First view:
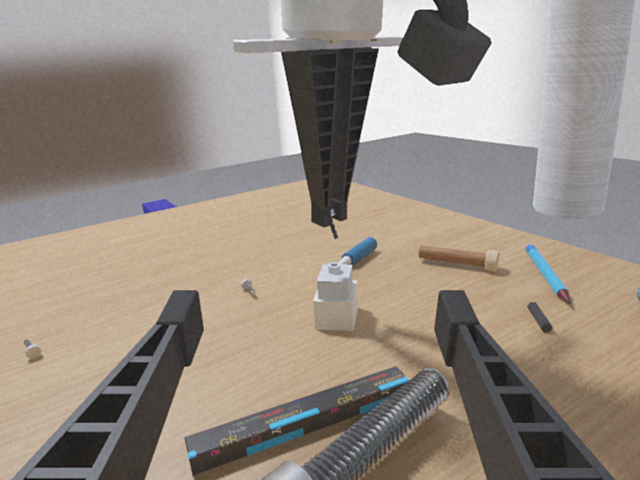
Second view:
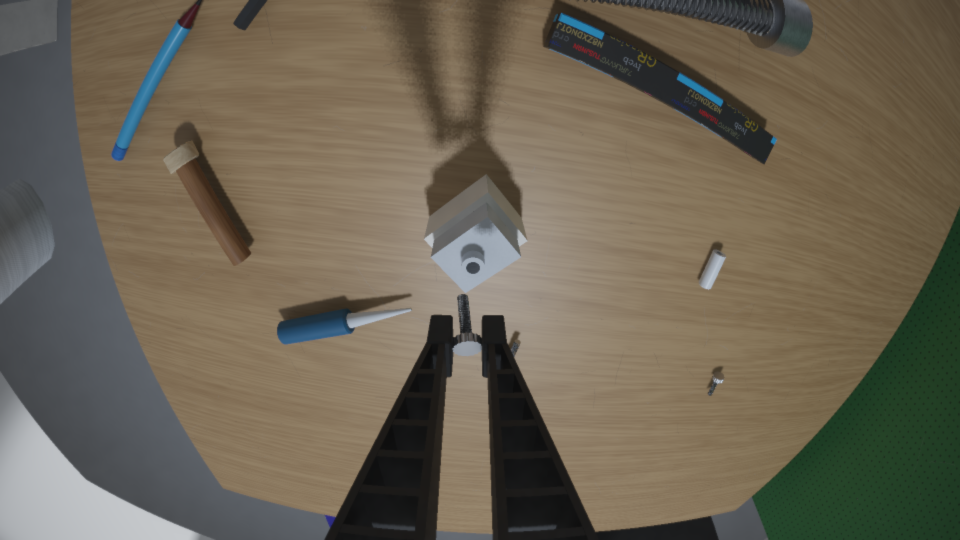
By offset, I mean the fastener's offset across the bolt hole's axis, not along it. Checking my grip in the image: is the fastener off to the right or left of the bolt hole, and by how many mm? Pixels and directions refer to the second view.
Left, 3.6 mm

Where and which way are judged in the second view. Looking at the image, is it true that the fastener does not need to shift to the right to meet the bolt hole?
No

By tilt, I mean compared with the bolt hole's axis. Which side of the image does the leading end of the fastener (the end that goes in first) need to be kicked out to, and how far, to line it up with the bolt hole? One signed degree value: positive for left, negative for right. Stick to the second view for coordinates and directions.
-5.8°

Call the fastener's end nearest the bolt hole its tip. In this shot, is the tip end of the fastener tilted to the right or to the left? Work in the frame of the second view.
It's tilted to the left.

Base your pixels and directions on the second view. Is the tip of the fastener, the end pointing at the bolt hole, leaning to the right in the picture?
No

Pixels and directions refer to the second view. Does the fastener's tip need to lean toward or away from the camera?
It needs to lean away from the camera.
